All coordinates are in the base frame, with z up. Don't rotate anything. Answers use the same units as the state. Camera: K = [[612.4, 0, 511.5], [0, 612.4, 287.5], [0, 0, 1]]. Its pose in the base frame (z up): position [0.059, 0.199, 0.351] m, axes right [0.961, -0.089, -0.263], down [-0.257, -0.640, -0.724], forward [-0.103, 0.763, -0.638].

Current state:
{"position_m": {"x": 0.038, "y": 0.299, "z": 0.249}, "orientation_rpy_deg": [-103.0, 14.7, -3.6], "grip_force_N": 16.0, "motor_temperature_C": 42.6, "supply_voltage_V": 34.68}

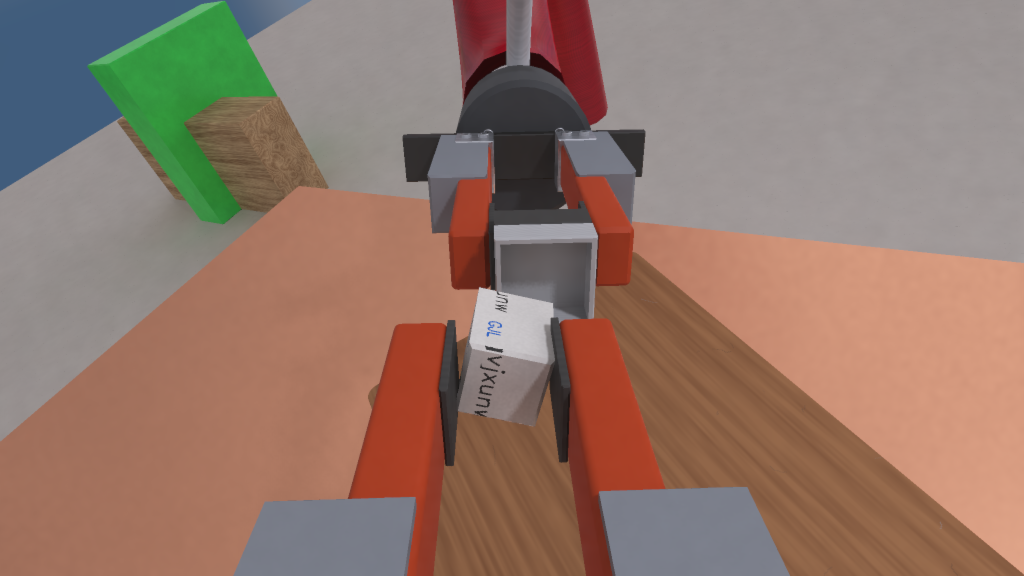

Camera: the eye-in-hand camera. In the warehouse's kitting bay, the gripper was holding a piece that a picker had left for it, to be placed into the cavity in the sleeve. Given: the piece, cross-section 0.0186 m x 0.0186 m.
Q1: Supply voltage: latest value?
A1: 34.68 V
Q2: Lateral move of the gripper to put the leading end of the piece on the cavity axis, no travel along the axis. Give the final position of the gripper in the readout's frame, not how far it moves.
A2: {"x": 0.049, "y": 0.299, "z": 0.249}
